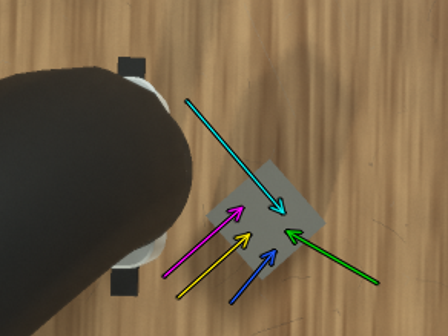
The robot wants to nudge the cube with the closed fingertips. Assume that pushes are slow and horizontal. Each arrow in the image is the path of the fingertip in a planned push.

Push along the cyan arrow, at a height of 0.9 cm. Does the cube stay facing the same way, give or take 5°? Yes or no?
No
